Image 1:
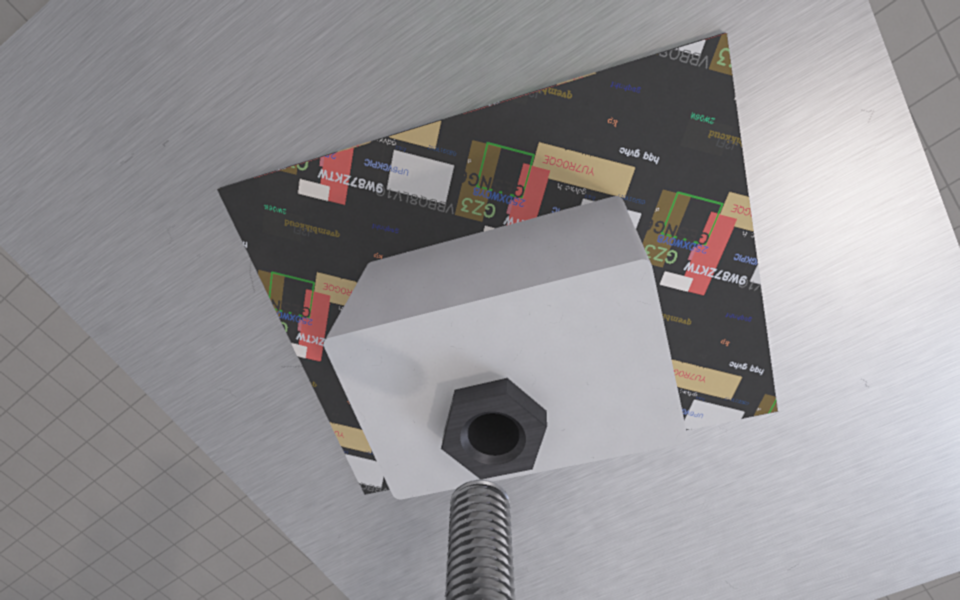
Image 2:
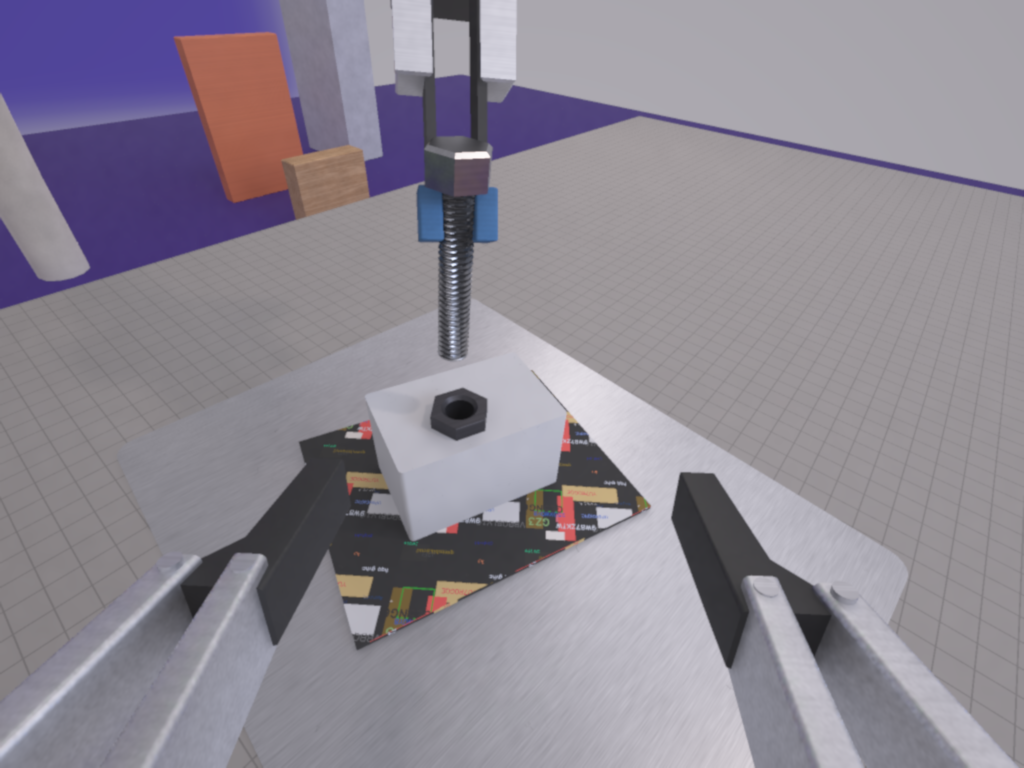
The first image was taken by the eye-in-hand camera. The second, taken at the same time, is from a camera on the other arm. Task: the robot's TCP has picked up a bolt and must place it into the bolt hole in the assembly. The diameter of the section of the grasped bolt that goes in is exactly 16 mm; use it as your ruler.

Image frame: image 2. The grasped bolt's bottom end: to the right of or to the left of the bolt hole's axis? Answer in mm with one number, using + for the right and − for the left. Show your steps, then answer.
Tip at (452, 353), bolt hole at (459, 407)
Gap along the axis ≈ 33.7 mm
Pushed straight in, it lands at (455, 401)
Its miss has a component of 4.2 px to the left
Scale that way ≈ 1.81 px/mm
Offset = 4.2 / 1.81 = 2.3 mm
So: -2.3
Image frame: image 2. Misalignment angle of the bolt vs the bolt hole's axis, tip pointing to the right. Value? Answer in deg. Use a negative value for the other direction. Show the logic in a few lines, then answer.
Tip at (452, 353)
50 mm back along its center line: (455, 264)
If it were straight, that would be at (448, 264)
The difference has a component of 7.0 px to the right
At about 2.23 px/mm, that's 7.0 / 2.23 = 3.1 mm
Its tail end leans asin(3.1 / 50) = 4° that way, so its tip points to the left
So: -4
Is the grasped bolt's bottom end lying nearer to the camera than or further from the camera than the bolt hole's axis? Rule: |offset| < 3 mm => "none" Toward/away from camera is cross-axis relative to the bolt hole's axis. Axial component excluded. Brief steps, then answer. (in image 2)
Image 2: tip at (452, 353), bolt hole at (459, 407)
Image 1: tip at (480, 501), bolt hole at (493, 438)
Let g be the gap along the axis, d the offset away from image 2's camera, and s the offset to the right in image 2
s ≈ -2.3 mm
In image 2 it looks 28.0 mm out along the axis: 0.73 g + 0.68 d = 28.0
In image 1 it looks 16.3 mm out along the axis: 0.6 g - 0.8 d + 0.02 s = 16.3
Solving: g = 33.8 mm, d = 4.9 mm
So: further
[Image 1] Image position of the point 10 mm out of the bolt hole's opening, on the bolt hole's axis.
(491, 459)
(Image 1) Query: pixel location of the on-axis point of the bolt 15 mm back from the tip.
(480, 544)
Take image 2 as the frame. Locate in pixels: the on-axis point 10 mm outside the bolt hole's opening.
(459, 393)
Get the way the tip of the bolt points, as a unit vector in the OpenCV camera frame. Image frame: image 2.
[-0.10, 0.77, 0.64]
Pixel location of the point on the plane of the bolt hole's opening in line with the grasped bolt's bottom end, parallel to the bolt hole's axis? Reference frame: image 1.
(487, 424)
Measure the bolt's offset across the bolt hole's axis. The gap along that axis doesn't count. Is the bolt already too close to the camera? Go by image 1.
Yes
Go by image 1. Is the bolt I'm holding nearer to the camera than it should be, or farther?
It's nearer than it should be.
